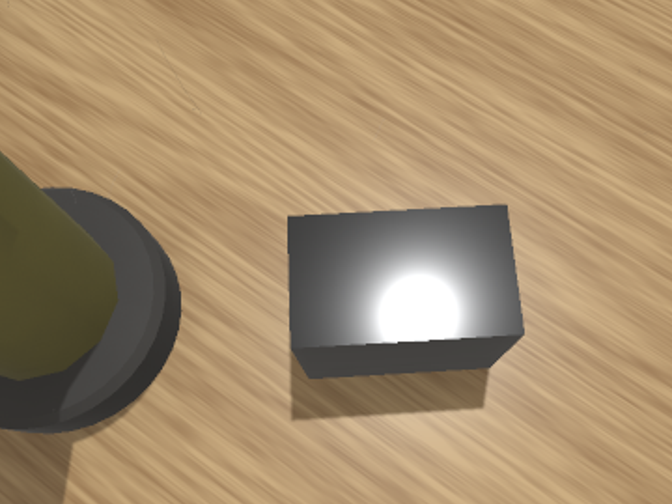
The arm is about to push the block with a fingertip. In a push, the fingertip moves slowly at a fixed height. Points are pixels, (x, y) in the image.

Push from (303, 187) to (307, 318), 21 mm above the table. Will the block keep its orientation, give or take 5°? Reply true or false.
false
